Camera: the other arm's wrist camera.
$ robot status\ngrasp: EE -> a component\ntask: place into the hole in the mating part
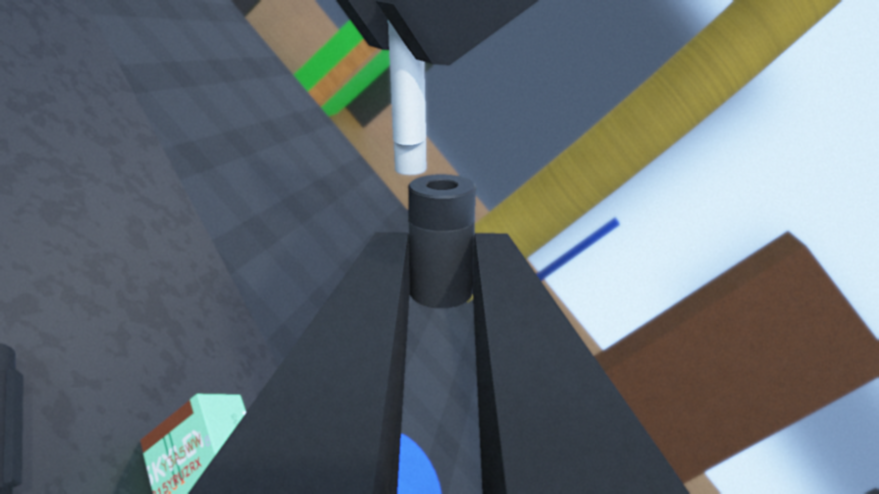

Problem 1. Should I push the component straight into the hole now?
Not yet. Move the component 5.8 mm right and 7.4 mm to the far side. Then push it straight in.
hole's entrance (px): [441, 184]
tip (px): [410, 170]
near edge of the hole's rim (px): [442, 189]
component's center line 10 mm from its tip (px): [408, 114]
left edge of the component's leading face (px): [394, 170]
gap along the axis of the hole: 5.3 mm
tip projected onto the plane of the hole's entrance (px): [410, 198]
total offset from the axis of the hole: 9.4 mm
